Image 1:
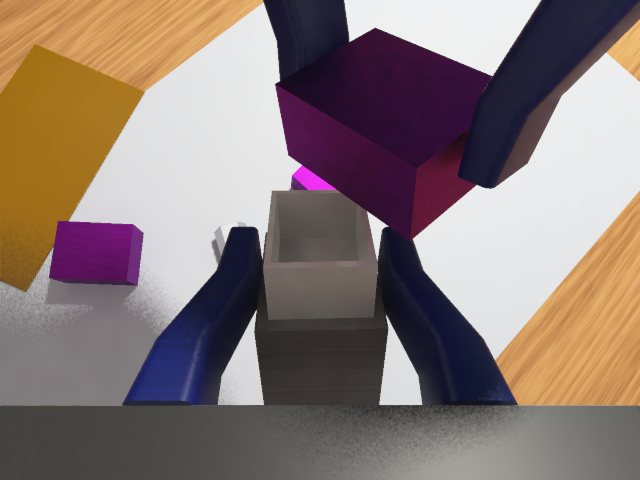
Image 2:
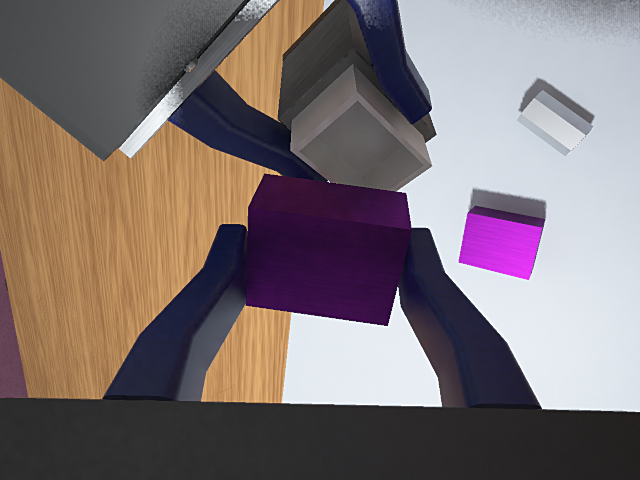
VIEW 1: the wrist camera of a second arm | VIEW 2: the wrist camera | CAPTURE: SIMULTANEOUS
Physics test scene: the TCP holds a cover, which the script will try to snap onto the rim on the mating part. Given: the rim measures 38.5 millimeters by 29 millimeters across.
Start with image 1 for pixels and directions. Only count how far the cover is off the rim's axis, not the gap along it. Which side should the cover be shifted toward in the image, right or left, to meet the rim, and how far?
Left, 18.8 mm
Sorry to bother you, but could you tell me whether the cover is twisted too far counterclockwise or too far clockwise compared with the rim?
Counterclockwise
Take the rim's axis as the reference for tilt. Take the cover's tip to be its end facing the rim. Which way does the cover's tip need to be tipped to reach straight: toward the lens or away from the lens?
Toward the lens, by 15°.
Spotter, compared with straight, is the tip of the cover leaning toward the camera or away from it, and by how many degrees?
Away from the camera, 15°
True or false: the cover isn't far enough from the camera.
False
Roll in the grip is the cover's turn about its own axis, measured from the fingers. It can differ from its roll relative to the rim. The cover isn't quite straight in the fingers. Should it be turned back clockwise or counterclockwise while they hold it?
It should be turned back counterclockwise, 5 degrees.
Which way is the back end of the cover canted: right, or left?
It's canted left.
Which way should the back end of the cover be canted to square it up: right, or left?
It should be canted right.
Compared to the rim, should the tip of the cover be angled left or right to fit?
Left.
